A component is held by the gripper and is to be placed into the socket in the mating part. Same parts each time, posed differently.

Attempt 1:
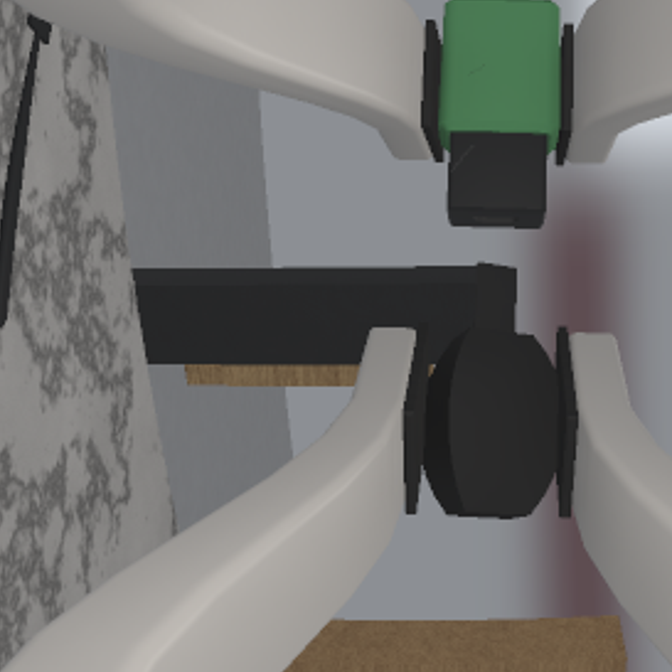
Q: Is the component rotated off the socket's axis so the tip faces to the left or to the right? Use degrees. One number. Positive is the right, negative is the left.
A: 0.0

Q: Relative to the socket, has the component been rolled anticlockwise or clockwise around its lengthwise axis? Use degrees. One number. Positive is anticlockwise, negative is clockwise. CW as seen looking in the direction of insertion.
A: -21.1

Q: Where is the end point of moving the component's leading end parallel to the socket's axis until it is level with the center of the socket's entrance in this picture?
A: [495, 220]

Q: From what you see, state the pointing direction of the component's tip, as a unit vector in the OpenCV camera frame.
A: [0.02, -0.93, 0.36]

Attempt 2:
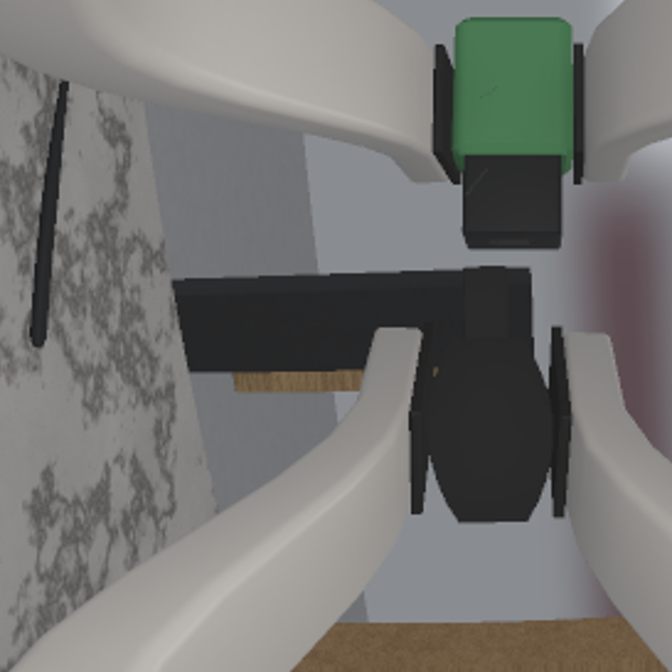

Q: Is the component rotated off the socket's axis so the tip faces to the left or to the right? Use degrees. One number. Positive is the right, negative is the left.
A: -2.6

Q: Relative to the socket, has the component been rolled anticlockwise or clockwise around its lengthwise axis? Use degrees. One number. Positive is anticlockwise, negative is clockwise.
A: -3.0

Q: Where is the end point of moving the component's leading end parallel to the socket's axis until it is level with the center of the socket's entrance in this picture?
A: [485, 239]

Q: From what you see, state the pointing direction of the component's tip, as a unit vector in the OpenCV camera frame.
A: [-0.04, -0.97, 0.22]

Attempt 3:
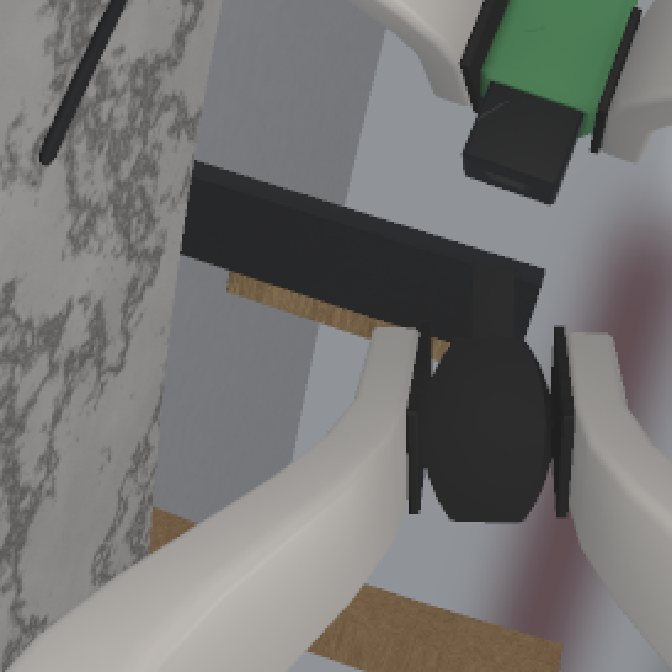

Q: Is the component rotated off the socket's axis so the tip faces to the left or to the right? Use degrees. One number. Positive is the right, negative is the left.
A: -18.2

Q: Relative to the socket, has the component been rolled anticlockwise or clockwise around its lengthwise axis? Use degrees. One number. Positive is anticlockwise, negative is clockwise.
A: 8.5

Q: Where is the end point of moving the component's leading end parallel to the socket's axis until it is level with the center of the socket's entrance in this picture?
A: [522, 193]

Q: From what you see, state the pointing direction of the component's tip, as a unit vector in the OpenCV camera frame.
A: [0.02, -0.97, 0.22]

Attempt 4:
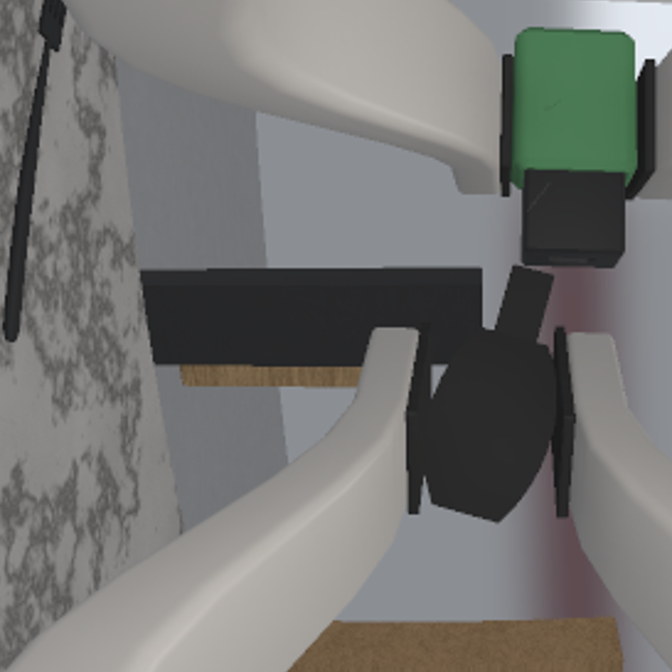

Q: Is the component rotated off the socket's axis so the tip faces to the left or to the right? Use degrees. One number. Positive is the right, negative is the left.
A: 13.8

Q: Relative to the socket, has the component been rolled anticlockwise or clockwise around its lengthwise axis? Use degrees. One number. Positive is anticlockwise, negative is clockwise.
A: 0.4

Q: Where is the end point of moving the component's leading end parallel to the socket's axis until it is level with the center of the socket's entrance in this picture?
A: [533, 261]

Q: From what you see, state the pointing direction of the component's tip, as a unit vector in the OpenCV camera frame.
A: [0.27, -0.93, 0.27]
